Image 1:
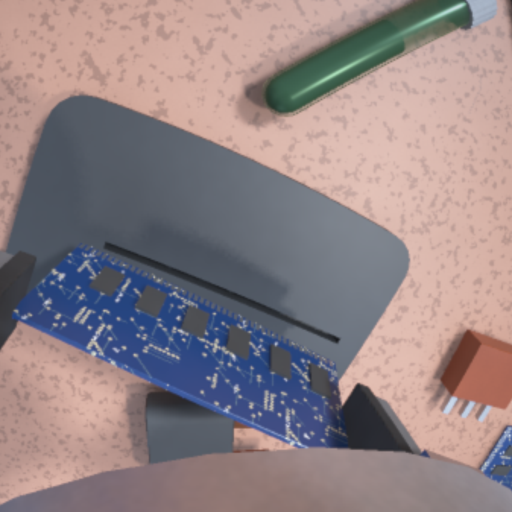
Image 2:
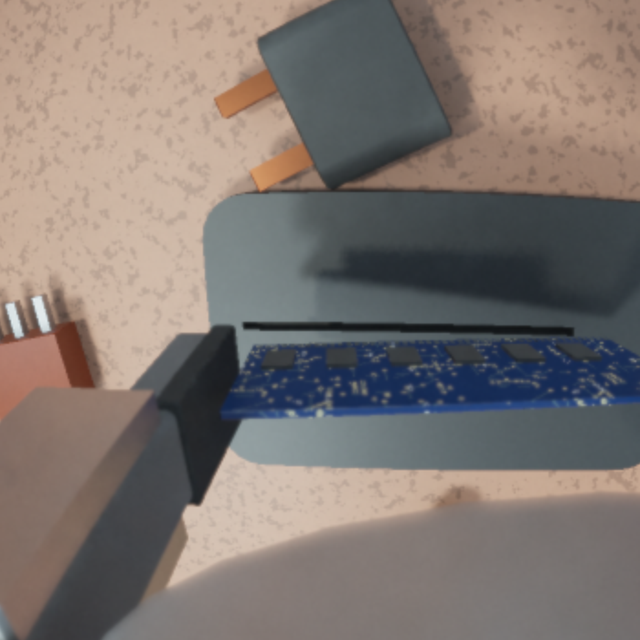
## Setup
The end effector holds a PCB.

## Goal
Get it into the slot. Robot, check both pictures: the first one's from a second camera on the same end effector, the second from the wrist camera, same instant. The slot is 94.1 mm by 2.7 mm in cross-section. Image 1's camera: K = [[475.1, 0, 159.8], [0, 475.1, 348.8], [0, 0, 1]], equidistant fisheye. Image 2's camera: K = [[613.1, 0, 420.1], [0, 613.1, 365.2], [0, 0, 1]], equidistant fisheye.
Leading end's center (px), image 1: (211, 304)
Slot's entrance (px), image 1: (230, 294)
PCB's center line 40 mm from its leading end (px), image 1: (192, 374)
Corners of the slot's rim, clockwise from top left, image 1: (109, 242), (338, 337), (334, 342), (106, 249)
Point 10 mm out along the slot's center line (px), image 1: (233, 306)
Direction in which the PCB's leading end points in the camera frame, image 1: [0.21, -0.52, 0.83]
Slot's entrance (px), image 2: (407, 327)
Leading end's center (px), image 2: (437, 342)
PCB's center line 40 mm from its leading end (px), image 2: (471, 391)
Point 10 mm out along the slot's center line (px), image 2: (406, 339)
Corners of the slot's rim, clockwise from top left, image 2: (246, 321), (570, 327), (569, 336), (247, 330)
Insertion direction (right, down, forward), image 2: [0.01, -0.36, 0.93]
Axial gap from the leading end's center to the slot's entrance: 14 mm
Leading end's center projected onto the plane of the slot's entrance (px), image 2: (436, 326)
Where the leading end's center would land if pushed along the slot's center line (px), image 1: (209, 287)
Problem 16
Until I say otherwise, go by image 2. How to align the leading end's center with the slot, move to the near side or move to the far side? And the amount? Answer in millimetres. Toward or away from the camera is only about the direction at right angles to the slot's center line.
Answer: Far side, 1 mm
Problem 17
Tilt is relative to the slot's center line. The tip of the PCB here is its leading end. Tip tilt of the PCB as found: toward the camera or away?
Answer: As found, the tip is tilted 6° away from the camera.
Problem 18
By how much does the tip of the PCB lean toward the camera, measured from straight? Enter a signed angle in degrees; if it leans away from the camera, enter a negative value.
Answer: -6°
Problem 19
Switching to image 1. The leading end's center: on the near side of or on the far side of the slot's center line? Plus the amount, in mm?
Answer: Near side, 4 mm
